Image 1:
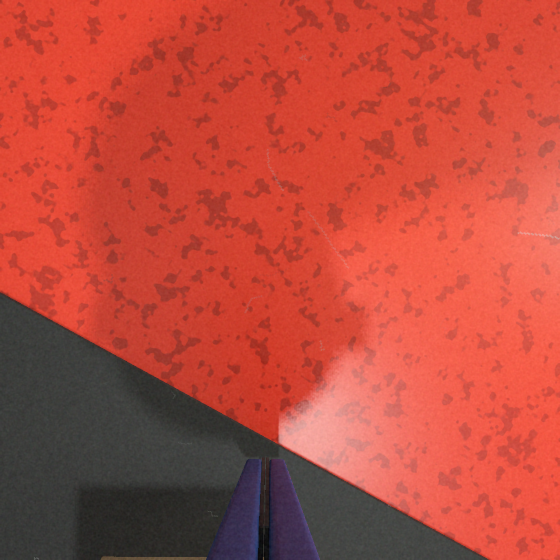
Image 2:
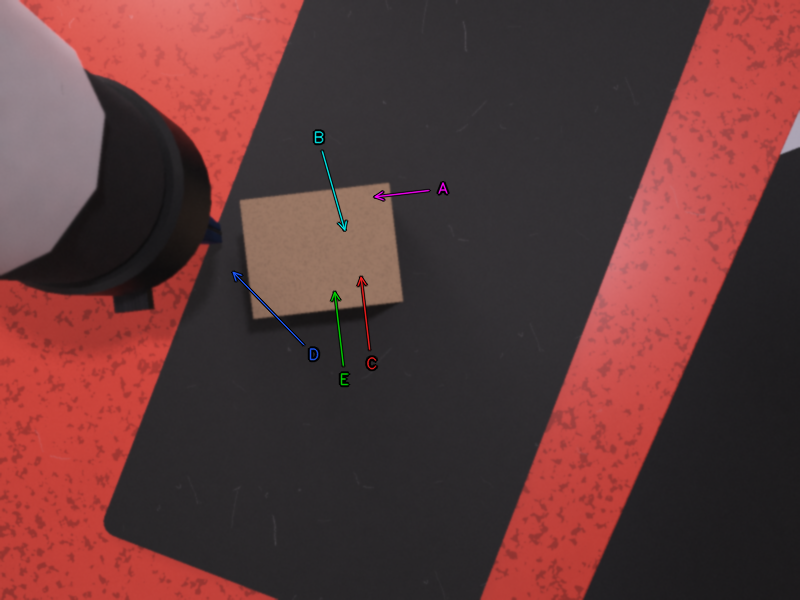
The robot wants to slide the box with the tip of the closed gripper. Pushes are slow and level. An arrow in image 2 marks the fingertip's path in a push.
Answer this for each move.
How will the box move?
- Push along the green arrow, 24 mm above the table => It slides along with almost no turn.
